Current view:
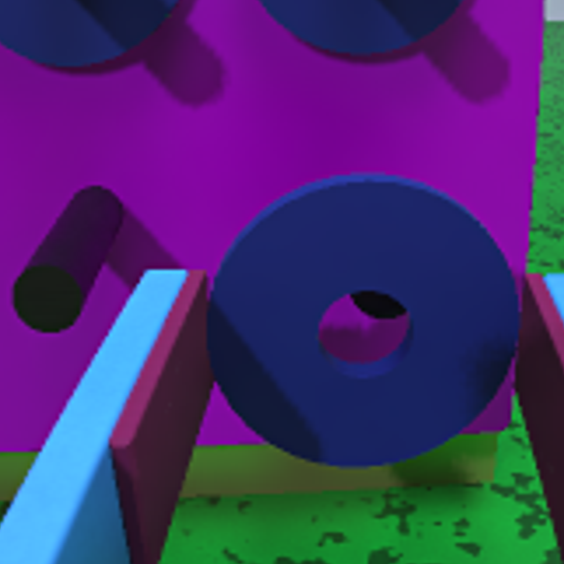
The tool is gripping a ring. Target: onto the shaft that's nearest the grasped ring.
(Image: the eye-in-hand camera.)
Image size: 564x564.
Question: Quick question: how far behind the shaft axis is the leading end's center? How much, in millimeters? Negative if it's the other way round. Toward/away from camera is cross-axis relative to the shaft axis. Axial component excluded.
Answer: 0.2
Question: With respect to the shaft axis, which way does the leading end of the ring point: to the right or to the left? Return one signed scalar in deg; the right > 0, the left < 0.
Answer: 0
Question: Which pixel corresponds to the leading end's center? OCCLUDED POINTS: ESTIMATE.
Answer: (362, 322)
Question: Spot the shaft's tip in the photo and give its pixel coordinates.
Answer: (386, 285)
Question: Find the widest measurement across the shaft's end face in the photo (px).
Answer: 75
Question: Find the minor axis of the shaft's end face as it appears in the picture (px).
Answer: 68
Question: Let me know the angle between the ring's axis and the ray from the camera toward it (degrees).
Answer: 25
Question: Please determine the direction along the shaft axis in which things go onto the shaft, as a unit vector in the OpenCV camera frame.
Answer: [-0.10, -0.47, 0.88]
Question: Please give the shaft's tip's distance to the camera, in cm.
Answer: 12.4 cm
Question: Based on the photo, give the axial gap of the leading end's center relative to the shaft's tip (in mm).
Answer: 8.9
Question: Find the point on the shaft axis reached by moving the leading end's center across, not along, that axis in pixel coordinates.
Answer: (395, 310)
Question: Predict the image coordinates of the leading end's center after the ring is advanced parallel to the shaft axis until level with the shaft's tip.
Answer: (355, 295)
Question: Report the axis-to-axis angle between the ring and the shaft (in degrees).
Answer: 0
